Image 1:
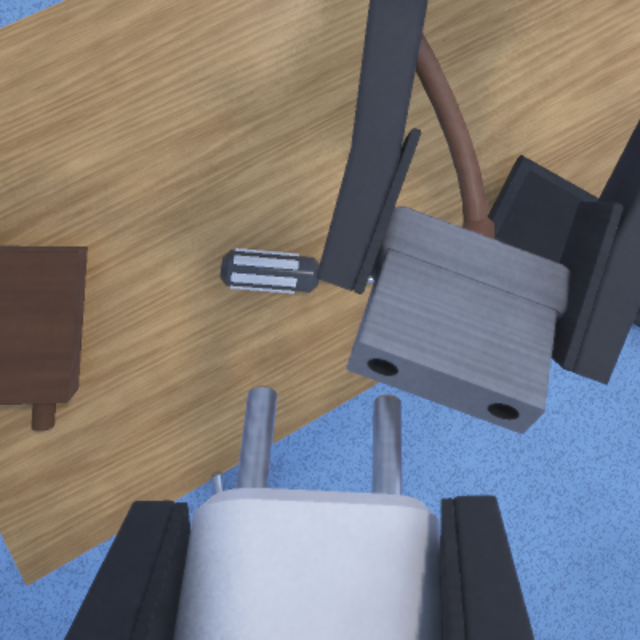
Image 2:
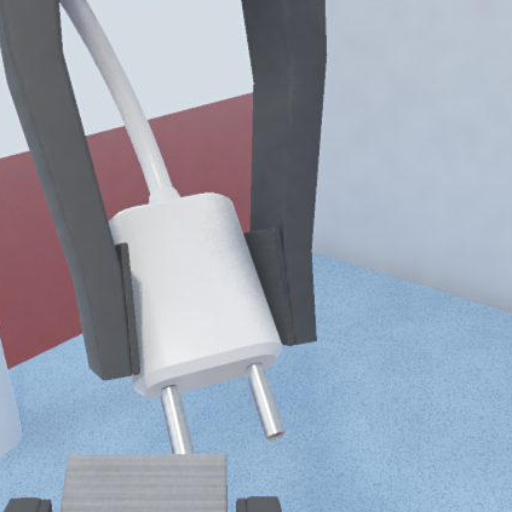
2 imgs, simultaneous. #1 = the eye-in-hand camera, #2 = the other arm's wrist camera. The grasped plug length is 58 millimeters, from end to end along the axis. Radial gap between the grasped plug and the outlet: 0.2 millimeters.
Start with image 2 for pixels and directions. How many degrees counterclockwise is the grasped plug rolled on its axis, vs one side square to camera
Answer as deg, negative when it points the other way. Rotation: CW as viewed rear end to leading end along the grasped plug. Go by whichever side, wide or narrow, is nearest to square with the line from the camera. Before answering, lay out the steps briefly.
Across its leading end, its midline runs from (175, 466) to (285, 434)
Square to the camera, that would run from (176, 468) to (286, 433)
So it's rolled about 7° counterclockwise
=> +7
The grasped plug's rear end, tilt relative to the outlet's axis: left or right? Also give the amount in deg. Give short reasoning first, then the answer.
Leading end at (231, 450)
50 mm back along its center line: (175, 240)
If it were straight, that would be at (227, 234)
The difference has a component of 52.1 px left
At about 4.0 px/mm, that's 52.1 / 4.0 = 13.0 mm
Its rear end leans asin(13.0 / 50) = 15° that way, so its leading end points right
=> 15° left
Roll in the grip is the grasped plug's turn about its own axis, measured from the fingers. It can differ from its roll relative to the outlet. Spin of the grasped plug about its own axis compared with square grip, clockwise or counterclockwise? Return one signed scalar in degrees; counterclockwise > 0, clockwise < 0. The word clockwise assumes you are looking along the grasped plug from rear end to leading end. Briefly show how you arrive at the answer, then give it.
Across its leading end, its midline runs from (175, 466) to (285, 434)
Square in the fingers, that would run from (176, 464) to (283, 437)
So it's rolled about 12° clockwise
=> -12
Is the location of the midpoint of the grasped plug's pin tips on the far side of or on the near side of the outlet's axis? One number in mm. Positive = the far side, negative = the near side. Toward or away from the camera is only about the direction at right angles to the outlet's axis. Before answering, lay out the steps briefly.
Image 2: leading end at (231, 450), outlet at (149, 459)
Image 1: leading end at (326, 394), outlet at (443, 389)
Let g be the gap along the axis, d the offset away from image 2's camera, and s the offset to the right in image 2
s ≈ 16.0 mm
In image 2 it looks 1.8 mm out along the axis: 0.98 g - 0.17 d + 0.01 s = 1.8
In image 1 it looks 5.0 mm out along the axis: 0.9 g + 0.43 d - 0.07 s = 5.0
Solving: g = 3.0 mm, d = 7.9 mm
=> +7.9
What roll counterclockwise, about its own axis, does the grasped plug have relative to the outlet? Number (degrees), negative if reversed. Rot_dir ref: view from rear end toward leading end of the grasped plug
+2
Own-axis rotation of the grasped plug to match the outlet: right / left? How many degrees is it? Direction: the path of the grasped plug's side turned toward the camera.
2° left
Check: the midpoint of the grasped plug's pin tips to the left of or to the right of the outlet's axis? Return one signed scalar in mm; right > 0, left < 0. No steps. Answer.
+16.0
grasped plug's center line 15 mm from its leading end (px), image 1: (319, 502)
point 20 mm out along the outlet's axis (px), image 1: (410, 535)
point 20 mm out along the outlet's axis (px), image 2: (155, 353)
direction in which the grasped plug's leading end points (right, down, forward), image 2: [0.27, 0.78, -0.56]
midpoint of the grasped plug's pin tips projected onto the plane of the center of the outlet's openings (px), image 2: (232, 467)
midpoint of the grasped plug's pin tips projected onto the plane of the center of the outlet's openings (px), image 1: (332, 375)
